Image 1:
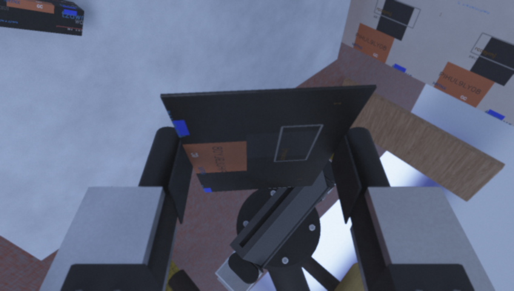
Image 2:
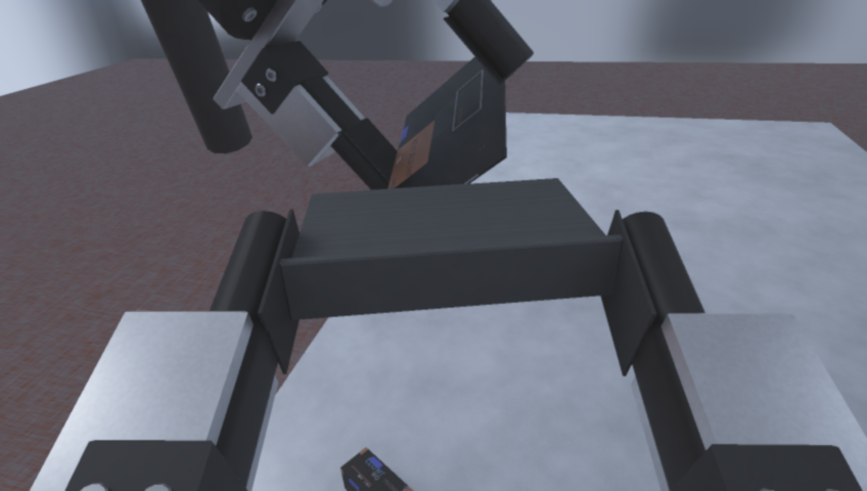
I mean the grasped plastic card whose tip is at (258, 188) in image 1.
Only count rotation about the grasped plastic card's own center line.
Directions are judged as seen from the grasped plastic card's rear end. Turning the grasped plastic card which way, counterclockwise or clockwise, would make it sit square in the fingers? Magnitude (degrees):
Clockwise, 4 degrees
